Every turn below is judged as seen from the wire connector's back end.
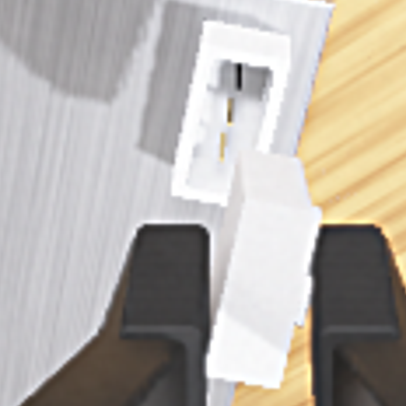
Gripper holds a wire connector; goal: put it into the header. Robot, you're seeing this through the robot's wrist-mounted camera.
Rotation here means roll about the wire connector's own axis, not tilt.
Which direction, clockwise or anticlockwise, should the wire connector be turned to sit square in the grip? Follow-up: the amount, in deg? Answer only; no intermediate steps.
anticlockwise, 12.3 deg
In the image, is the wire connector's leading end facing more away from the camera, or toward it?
away
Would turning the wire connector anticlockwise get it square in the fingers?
yes
